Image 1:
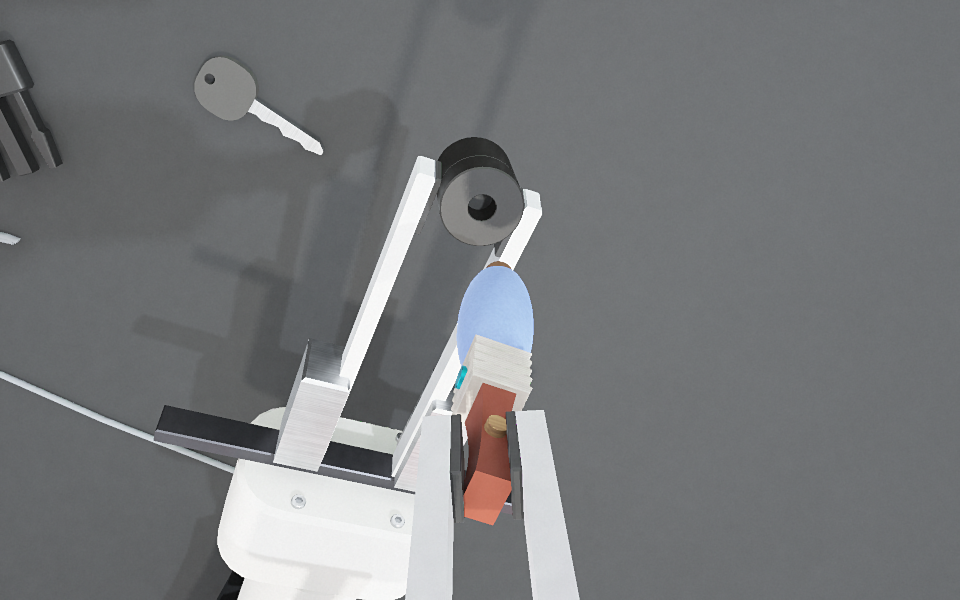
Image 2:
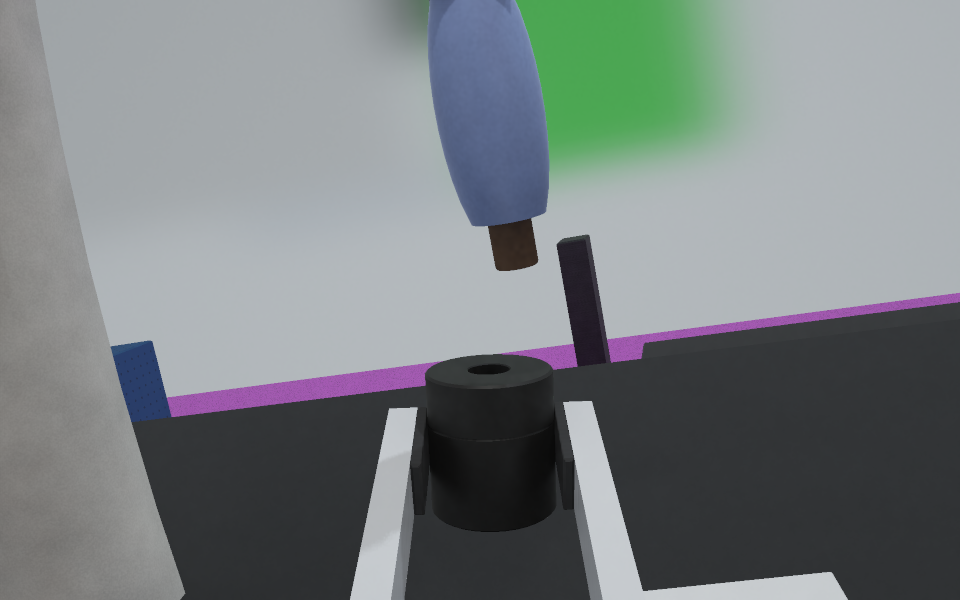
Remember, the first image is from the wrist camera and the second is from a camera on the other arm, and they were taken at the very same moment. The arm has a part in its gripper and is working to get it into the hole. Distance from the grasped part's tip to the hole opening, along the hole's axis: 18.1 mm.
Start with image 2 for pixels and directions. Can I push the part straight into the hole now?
No. Tilt the part's rear end 8 deg right and 3 deg farther from the camera, pivoting on its tip. Shift the part 5.1 mm left and 7.7 mm farther from the camera. Then guide it straight in.
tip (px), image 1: (498,273)
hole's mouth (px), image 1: (482,208)
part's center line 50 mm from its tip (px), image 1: (490,400)
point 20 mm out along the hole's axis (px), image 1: (491,242)
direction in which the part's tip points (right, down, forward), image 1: [0.05, -0.49, 0.87]
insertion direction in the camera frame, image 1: [-0.10, -0.48, 0.87]
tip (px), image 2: (517,265)
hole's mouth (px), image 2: (488,368)
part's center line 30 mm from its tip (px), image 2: (481,65)
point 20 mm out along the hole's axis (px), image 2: (483,249)
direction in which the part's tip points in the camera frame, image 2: [0.18, 0.96, 0.22]
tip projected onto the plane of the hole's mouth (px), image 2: (521,380)
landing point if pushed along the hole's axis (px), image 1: (490,240)
